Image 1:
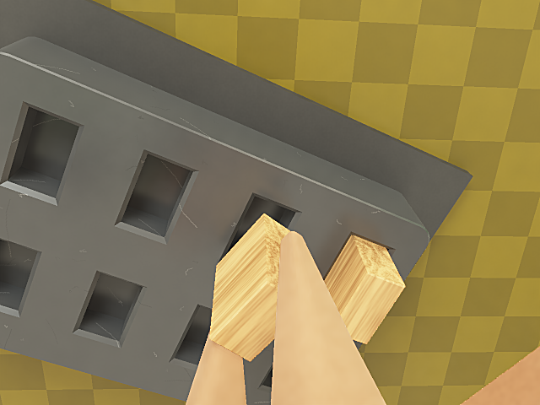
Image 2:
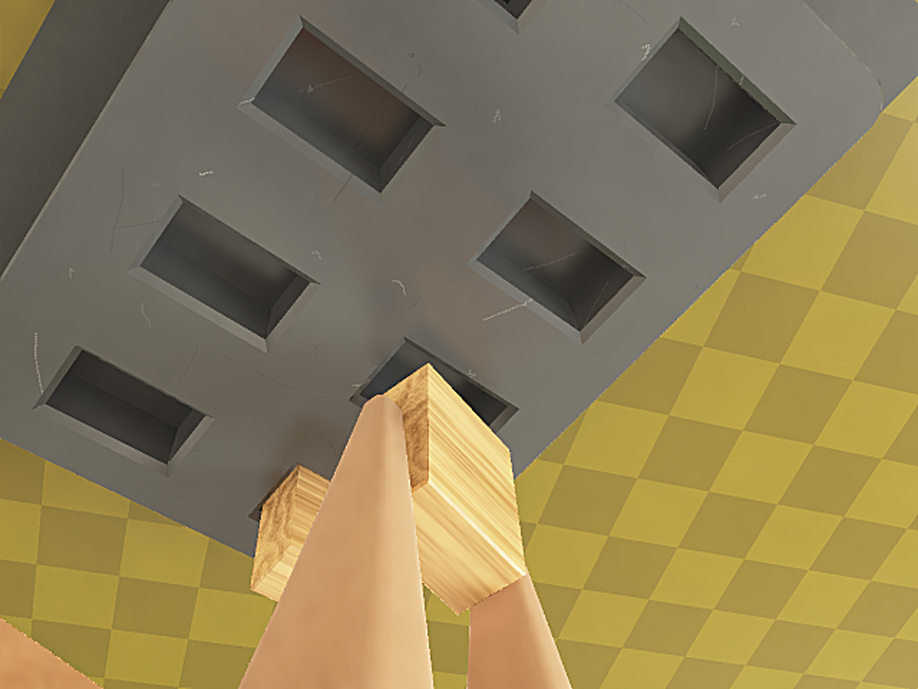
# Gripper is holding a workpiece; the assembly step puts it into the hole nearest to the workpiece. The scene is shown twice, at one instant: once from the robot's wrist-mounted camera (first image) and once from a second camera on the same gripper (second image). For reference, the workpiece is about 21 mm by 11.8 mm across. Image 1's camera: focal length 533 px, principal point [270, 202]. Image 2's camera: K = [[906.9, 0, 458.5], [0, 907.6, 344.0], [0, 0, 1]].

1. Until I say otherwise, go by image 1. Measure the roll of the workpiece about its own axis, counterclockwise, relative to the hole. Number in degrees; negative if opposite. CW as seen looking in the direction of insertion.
-14
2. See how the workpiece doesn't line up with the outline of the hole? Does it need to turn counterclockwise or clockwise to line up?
counterclockwise
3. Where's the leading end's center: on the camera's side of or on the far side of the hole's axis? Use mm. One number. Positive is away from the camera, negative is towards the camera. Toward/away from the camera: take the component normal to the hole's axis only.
-0.3
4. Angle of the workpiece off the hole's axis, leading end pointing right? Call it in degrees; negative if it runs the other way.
2
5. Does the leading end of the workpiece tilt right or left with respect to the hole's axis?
Right
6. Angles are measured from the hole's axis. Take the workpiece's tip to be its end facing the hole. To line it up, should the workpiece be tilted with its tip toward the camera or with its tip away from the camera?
Tilt it 3° with its tip away from the camera.
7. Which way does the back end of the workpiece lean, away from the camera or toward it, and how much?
Away from the camera, 3 degrees.
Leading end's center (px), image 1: [256, 250]
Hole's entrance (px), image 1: [259, 238]
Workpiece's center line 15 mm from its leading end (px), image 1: [257, 284]
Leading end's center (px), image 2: [440, 425]
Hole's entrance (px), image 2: [434, 404]
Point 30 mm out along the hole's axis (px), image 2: [447, 529]
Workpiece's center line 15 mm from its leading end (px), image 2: [442, 483]
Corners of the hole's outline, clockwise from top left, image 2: [405, 345], [509, 410], [462, 459], [359, 398]
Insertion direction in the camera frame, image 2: [-0.08, -0.52, 0.85]
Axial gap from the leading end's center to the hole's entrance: 7.2 mm
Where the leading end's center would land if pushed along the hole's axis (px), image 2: [437, 399]
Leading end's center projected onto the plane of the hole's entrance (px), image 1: [255, 237]
